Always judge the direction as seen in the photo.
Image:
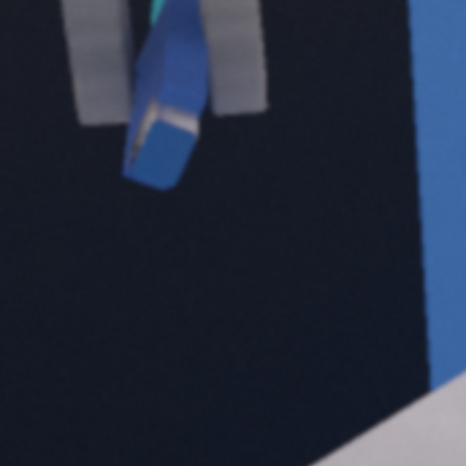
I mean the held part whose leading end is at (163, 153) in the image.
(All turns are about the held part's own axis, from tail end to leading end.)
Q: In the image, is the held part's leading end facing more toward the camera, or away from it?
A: Toward
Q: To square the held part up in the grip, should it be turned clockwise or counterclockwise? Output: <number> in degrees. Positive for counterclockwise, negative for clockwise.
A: 27
